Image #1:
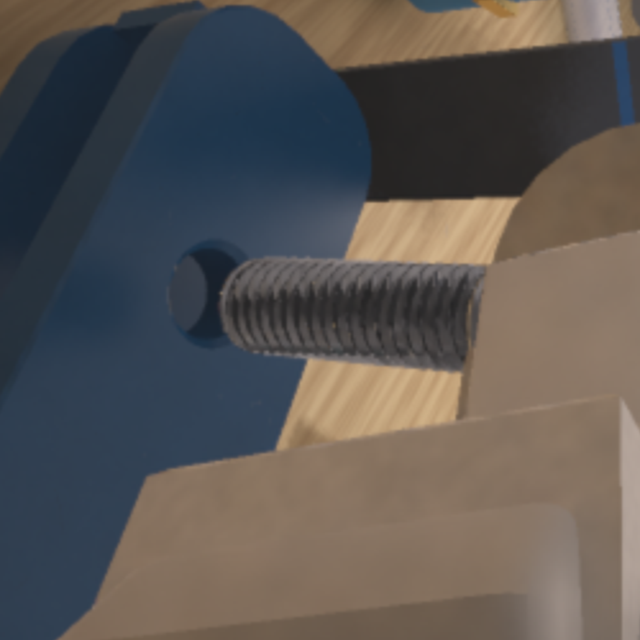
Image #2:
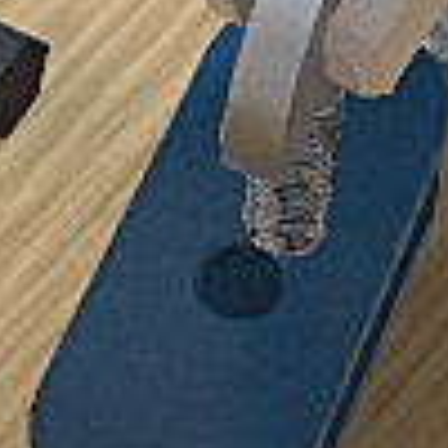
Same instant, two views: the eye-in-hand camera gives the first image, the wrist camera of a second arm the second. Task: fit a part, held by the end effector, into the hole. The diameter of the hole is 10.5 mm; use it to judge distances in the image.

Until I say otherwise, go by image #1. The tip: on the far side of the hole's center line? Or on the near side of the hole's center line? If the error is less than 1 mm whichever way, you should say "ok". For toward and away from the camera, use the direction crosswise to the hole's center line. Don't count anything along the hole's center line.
Near side

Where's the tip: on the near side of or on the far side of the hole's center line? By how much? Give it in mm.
5.2 mm to the near side

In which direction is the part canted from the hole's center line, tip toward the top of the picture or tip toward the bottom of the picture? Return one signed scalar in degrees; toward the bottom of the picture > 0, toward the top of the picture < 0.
-1

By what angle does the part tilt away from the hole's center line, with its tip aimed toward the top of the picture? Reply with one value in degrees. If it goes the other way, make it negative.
1

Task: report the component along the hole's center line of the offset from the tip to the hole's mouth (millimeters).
11.7

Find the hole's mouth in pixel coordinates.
[216, 294]

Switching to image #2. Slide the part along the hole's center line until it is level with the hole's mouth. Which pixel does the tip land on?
[284, 268]

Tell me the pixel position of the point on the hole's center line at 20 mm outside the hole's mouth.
[241, 197]

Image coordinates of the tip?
[285, 223]

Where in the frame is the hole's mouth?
[242, 277]

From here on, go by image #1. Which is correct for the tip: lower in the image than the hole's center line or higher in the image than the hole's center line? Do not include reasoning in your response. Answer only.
Lower

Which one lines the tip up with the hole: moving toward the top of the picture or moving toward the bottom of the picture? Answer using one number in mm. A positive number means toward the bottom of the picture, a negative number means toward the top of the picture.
-1.0

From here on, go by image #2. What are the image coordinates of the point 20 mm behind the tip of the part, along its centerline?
[295, 130]

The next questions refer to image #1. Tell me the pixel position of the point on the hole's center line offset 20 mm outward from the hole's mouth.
[357, 297]

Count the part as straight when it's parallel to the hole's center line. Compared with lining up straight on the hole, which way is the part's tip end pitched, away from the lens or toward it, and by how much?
Away from the lens, 2°

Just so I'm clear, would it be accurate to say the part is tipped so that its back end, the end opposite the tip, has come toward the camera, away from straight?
Yes

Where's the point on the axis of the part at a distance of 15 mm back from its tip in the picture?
[372, 312]

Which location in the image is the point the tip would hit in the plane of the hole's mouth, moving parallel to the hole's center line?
[175, 302]

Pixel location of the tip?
[257, 304]

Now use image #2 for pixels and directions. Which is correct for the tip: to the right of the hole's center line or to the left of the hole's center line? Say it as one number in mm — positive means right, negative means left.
5.2
